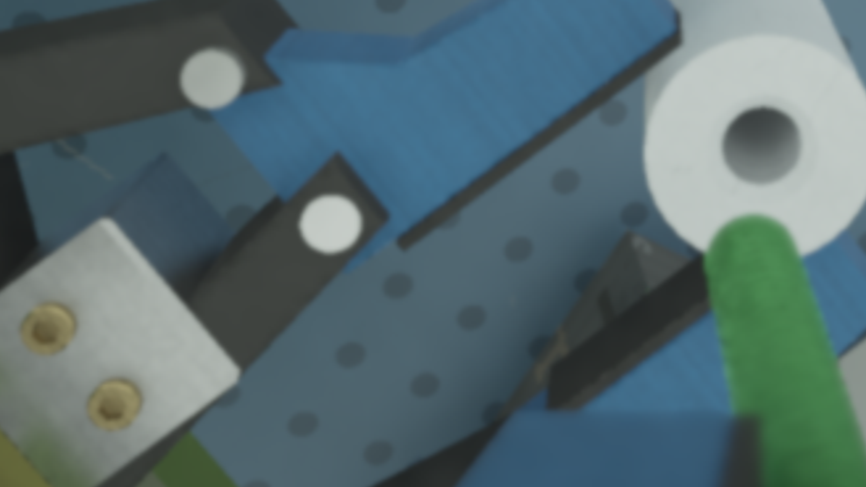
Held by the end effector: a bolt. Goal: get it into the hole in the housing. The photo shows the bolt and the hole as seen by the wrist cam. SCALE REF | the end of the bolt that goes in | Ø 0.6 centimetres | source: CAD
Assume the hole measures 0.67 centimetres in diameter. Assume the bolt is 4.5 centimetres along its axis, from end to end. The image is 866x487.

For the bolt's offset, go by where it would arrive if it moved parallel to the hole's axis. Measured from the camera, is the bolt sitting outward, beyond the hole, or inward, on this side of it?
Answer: Inward
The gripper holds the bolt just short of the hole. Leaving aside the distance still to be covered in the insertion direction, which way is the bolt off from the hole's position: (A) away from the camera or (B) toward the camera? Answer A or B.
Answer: B
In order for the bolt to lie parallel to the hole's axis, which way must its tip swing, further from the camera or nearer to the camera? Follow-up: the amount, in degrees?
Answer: further, 2°
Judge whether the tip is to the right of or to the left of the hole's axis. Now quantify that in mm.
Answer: left, 2.3 mm
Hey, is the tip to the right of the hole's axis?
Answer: no
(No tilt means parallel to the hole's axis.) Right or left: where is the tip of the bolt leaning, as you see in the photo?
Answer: left
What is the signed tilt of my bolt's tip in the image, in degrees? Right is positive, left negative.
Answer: -2°
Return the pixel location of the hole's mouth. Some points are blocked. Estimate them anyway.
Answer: [763, 150]
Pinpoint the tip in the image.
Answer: [751, 256]
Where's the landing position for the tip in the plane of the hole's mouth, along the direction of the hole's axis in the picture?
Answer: [726, 116]
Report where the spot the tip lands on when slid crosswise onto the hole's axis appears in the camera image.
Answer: [797, 299]
